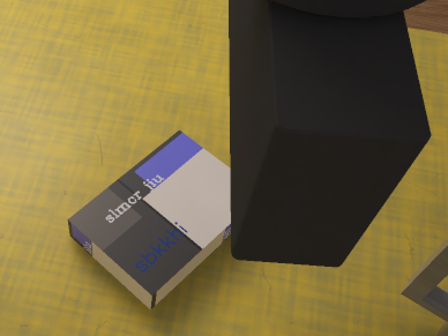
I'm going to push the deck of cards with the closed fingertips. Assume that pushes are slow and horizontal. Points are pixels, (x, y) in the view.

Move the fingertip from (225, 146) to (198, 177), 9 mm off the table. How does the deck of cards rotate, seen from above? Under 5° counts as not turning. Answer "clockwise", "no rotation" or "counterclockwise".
no rotation
